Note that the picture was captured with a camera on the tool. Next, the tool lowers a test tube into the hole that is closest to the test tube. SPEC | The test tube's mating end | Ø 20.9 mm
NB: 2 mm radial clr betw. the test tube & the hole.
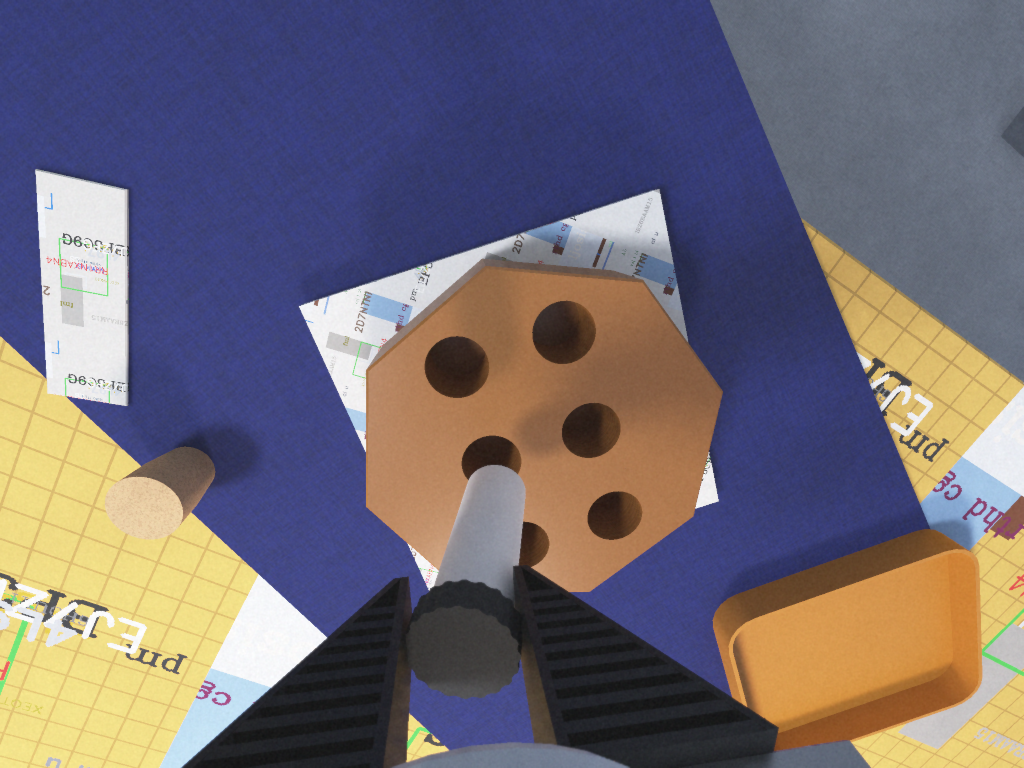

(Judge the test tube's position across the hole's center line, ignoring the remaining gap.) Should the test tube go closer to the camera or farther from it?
Farther
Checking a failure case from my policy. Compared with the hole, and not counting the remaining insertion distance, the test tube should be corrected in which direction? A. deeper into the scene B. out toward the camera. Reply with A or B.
A
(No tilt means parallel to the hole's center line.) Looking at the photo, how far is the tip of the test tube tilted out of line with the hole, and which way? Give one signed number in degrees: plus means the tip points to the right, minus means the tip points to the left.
10°
